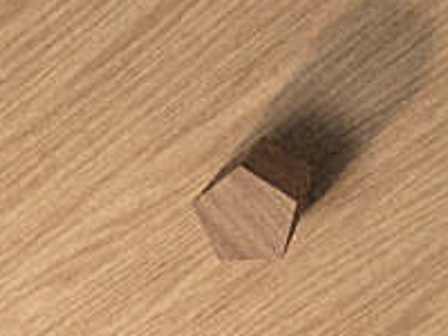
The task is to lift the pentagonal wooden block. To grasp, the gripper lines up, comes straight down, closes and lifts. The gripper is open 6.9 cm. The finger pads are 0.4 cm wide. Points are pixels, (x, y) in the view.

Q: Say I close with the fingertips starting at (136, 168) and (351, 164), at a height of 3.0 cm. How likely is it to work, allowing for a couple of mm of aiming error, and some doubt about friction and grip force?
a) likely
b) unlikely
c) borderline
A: b
